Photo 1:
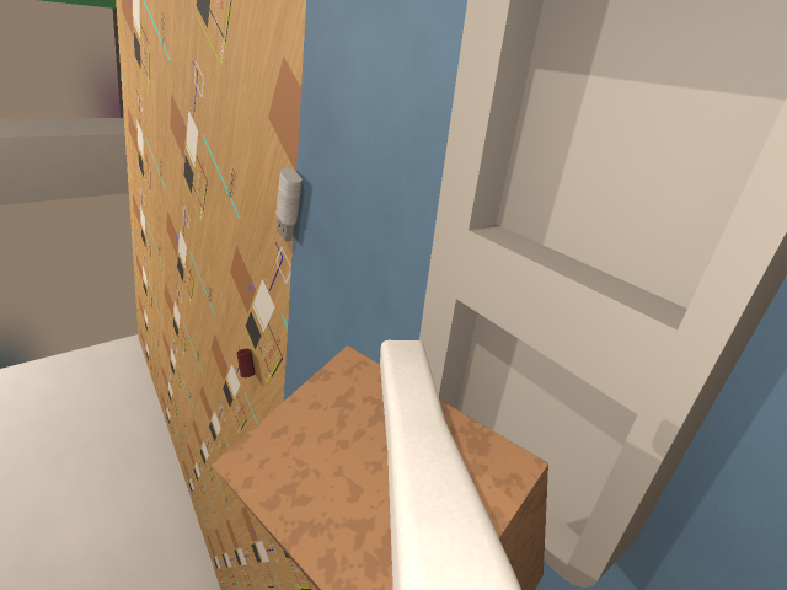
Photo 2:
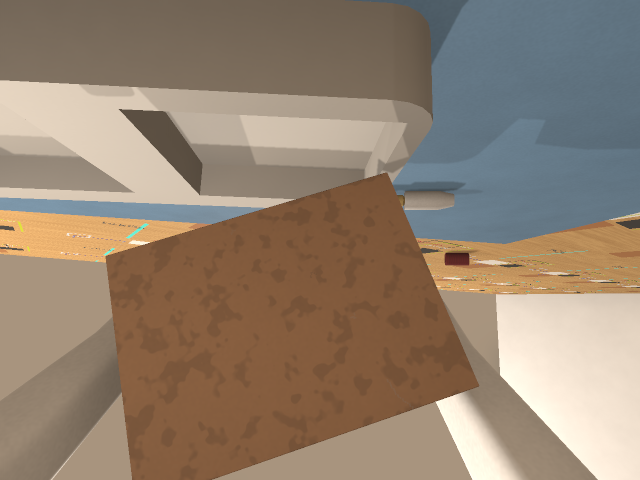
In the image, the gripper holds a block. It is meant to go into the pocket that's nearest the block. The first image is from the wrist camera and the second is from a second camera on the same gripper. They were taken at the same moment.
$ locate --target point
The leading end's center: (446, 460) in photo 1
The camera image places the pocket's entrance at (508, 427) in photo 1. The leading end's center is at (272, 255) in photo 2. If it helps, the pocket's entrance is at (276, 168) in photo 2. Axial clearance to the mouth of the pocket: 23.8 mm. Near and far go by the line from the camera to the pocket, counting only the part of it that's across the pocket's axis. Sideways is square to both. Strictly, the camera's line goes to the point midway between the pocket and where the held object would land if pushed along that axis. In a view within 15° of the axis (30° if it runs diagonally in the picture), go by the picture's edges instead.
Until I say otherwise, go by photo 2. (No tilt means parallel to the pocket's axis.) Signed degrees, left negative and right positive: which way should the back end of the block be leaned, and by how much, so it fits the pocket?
-18°
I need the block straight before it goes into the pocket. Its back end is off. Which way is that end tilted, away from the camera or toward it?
Toward the camera.
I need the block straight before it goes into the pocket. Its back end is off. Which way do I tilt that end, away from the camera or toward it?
Away from the camera.
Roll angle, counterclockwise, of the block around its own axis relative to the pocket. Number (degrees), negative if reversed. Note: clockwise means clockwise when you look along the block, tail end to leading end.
3
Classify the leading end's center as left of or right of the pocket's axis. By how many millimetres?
right, 0.1 mm
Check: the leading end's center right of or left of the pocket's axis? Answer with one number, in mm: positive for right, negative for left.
0.1
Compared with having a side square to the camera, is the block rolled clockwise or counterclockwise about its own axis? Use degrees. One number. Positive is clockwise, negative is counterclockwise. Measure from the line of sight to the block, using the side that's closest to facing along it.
-4
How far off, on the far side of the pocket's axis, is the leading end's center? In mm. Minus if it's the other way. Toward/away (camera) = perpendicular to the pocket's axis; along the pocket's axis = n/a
1.2
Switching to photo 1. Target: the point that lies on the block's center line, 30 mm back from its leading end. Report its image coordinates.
(367, 557)
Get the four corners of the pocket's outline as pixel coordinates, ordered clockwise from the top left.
(456, 298), (637, 414), (565, 567), (431, 435)
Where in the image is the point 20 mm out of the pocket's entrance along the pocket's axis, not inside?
(459, 457)
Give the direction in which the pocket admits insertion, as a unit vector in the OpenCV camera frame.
[0.80, -0.23, 0.56]
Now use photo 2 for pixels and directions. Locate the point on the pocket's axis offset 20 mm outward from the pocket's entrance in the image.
(272, 240)
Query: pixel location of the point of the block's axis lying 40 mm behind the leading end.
(317, 414)
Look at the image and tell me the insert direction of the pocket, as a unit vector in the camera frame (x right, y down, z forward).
[0.03, -0.98, 0.18]
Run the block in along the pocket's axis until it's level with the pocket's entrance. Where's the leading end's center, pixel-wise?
(276, 170)
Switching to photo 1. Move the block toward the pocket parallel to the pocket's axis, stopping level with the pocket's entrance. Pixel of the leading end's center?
(505, 425)
